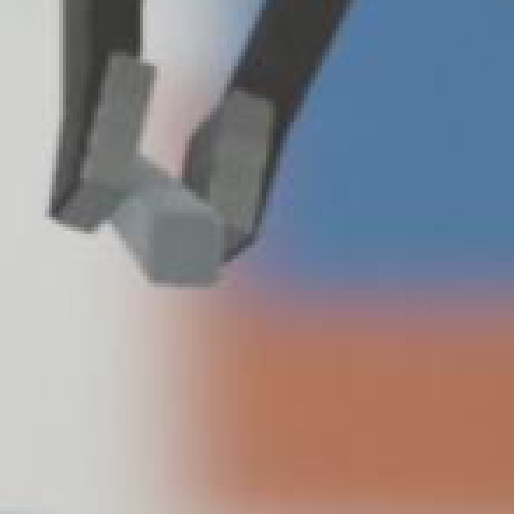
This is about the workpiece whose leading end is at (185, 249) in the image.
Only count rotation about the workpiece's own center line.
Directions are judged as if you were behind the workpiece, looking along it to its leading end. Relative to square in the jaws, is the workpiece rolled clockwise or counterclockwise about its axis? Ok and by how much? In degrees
16° clockwise

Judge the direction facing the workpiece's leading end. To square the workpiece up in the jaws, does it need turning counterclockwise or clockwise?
Clockwise

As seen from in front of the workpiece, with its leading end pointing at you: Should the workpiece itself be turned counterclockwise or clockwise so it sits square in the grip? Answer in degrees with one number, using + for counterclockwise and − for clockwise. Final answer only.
-16

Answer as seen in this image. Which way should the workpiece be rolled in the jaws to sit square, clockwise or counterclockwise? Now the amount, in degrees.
16° clockwise
